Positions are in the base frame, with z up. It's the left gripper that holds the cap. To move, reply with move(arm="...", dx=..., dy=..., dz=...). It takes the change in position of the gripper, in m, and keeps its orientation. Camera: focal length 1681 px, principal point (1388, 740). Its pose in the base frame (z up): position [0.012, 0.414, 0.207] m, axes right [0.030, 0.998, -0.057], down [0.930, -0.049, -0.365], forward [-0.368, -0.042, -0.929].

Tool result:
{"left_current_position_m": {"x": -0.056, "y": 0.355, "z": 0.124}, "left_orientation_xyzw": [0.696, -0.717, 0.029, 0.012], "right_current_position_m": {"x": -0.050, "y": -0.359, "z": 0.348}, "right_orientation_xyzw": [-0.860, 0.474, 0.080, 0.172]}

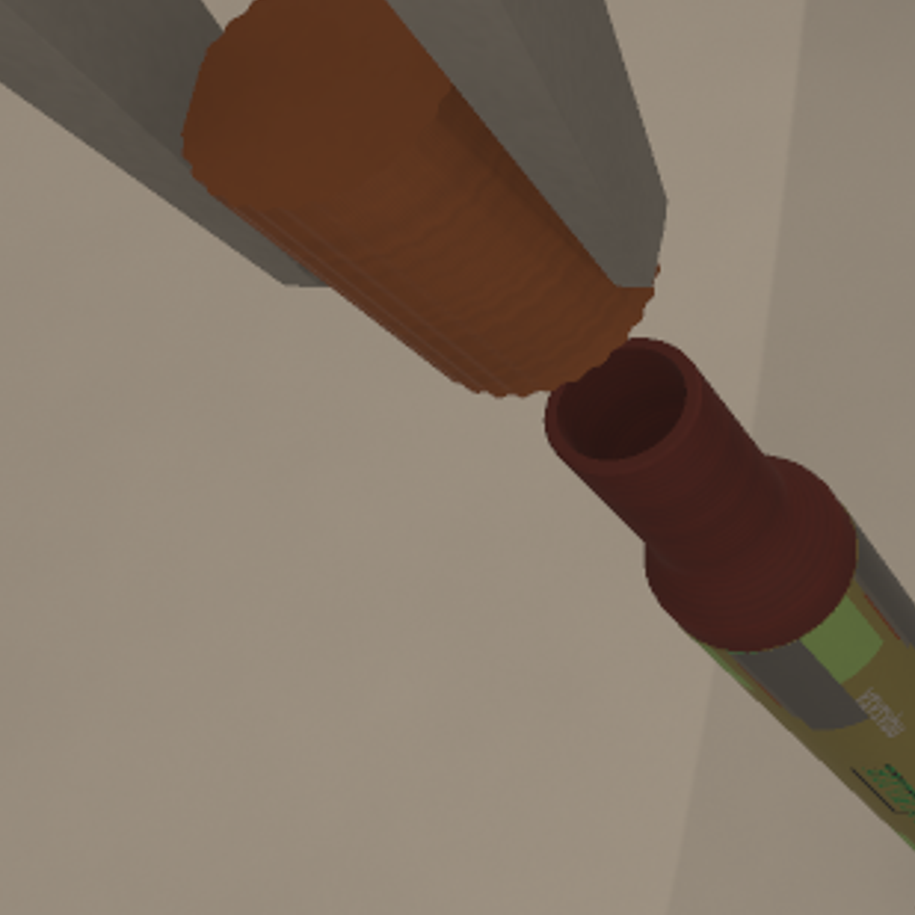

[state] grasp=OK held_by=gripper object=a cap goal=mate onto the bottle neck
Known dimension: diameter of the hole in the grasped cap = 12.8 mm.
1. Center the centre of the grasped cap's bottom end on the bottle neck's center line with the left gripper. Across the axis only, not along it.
move(arm="left", dx=0.001, dy=0.000, dz=0.000)

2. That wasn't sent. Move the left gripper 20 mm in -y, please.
move(arm="left", dx=0.000, dy=-0.020, dz=0.000)
